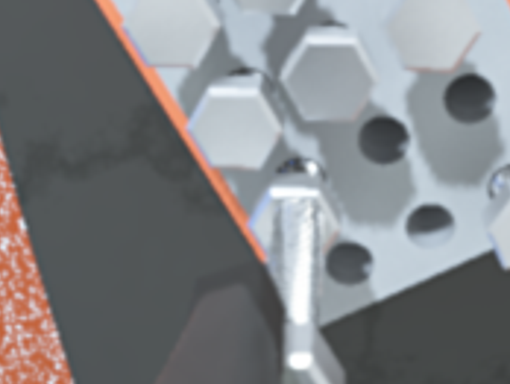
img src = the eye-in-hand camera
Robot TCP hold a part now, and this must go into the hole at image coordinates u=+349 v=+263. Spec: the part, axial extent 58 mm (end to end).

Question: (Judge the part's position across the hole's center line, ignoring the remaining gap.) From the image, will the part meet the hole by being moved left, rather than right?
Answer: No
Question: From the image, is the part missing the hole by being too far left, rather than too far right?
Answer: Yes
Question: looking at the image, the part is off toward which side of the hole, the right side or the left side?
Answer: the left side
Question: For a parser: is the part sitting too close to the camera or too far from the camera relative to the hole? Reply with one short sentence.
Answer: It is too close to the camera.
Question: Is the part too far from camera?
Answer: No
